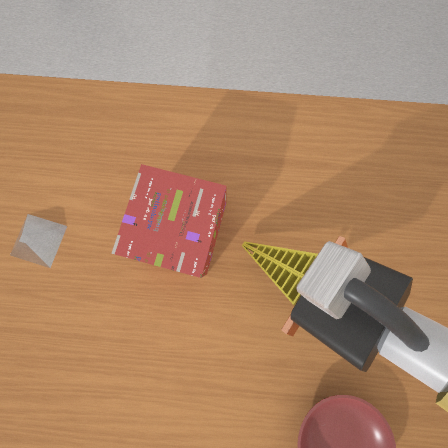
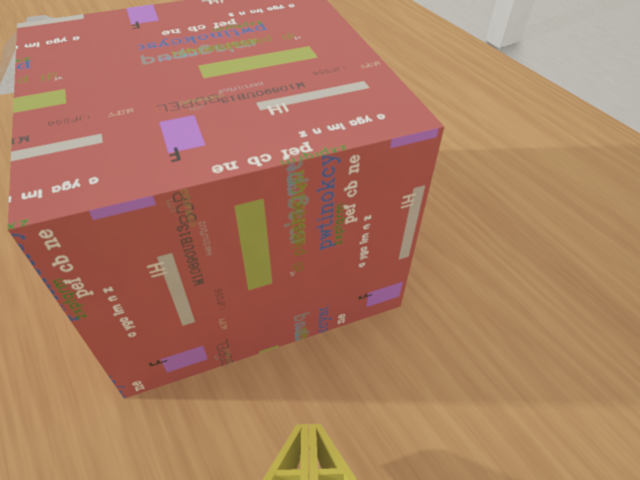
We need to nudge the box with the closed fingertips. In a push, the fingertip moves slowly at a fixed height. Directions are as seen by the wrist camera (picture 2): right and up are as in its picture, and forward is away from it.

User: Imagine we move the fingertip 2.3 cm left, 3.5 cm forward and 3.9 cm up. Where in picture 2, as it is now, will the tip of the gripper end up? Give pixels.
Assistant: (240, 273)

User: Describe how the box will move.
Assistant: It slides along with almost no turn.
